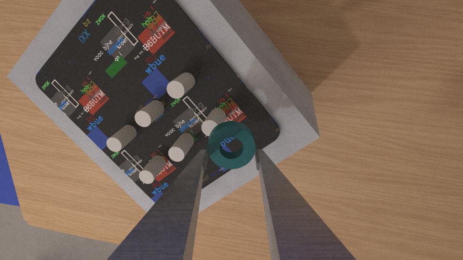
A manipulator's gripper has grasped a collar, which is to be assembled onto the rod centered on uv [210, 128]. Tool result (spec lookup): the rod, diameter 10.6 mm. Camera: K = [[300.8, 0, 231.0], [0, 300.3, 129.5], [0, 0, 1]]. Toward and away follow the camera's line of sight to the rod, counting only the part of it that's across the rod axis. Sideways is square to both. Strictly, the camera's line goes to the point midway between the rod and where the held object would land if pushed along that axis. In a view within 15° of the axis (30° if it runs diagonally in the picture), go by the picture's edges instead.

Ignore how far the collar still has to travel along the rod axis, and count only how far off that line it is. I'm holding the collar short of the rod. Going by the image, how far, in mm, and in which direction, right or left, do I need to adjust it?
14.5 mm, left
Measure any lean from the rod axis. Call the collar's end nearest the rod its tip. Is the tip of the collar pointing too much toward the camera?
No
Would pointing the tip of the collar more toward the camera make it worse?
No
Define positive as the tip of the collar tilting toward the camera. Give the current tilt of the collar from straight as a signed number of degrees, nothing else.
-5
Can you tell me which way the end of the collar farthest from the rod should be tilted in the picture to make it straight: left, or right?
Left
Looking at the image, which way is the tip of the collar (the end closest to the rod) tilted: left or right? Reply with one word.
left
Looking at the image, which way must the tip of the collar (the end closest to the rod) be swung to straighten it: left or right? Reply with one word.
right
